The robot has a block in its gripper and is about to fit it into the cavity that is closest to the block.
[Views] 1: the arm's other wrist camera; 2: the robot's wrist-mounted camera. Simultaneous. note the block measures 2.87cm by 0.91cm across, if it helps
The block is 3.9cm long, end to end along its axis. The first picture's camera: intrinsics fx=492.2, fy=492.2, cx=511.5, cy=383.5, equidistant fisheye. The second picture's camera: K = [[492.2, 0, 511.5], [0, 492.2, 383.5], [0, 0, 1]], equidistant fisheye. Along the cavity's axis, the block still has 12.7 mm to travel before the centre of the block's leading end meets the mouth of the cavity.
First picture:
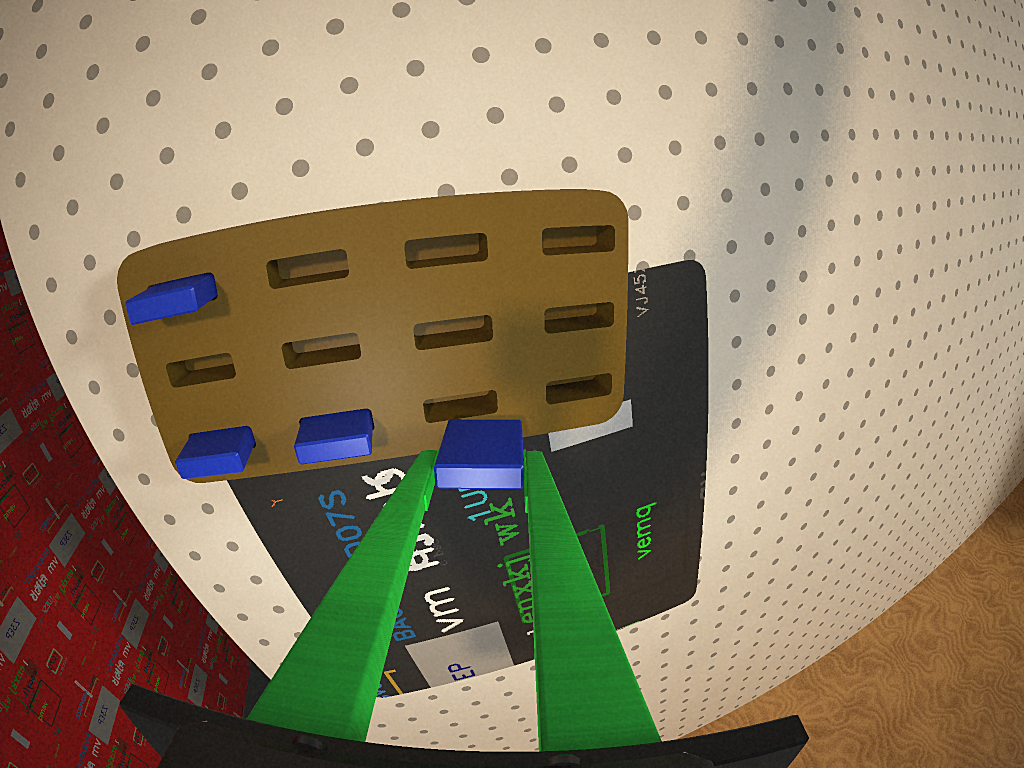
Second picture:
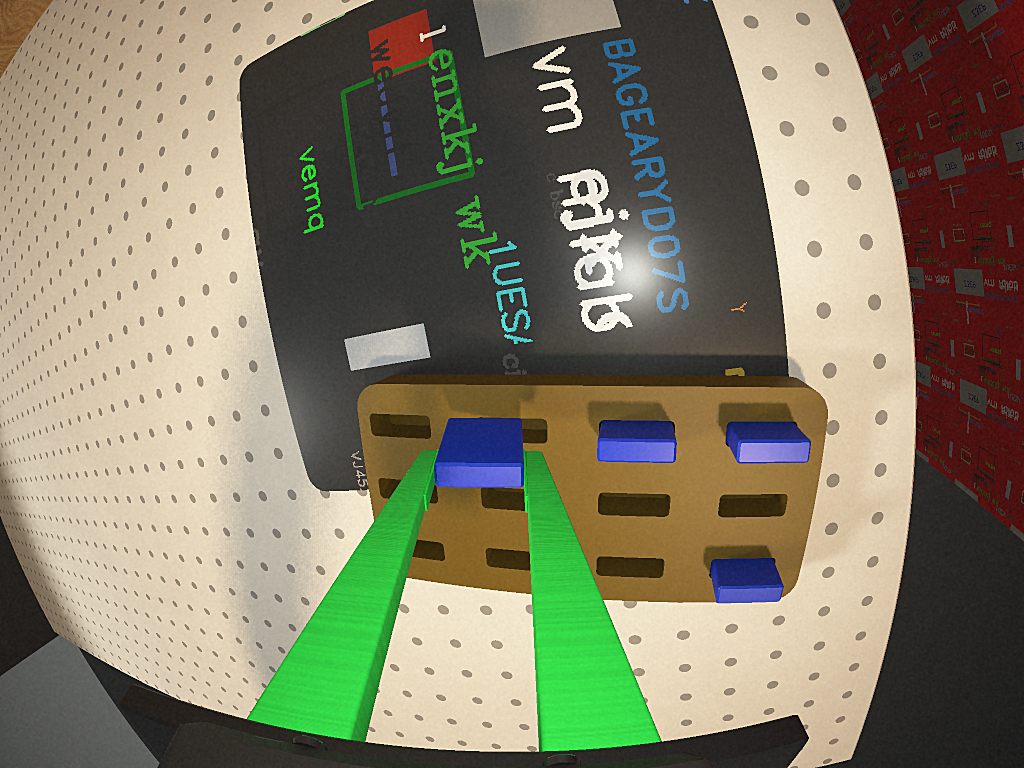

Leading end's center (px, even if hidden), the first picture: (485, 429)
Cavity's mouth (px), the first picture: (461, 406)
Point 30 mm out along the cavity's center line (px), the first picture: (473, 443)
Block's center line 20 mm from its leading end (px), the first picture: (482, 451)
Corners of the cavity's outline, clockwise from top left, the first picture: (422, 400), (496, 389), (498, 412), (425, 423)
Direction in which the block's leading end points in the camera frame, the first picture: [0.00, -0.32, 0.95]
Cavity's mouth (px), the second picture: (511, 430)
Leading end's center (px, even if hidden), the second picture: (484, 427)
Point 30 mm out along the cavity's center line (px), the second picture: (490, 456)
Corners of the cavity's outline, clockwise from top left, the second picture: (475, 417), (547, 418), (547, 443), (477, 441)
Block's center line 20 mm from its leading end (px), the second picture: (482, 450)
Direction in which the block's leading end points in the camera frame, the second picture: [0.00, -0.32, 0.95]
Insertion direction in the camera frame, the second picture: [0.24, -0.22, 0.95]
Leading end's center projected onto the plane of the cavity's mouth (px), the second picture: (493, 418)
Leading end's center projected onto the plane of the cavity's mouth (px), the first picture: (479, 414)
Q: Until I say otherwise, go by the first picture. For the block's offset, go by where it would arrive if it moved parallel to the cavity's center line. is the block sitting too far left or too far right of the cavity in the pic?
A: too far right
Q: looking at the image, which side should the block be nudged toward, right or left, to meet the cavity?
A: left
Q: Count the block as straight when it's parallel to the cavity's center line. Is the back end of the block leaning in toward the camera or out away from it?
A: toward
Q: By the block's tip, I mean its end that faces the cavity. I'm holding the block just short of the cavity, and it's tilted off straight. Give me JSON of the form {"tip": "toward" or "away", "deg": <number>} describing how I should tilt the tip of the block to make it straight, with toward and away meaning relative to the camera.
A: {"tip": "toward", "deg": 9.1}
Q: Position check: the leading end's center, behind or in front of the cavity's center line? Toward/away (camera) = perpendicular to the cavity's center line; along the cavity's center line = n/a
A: Behind
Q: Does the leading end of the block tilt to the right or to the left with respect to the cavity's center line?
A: Right
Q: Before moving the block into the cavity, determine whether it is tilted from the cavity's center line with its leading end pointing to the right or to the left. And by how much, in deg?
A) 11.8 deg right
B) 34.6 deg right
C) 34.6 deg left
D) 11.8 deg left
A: A
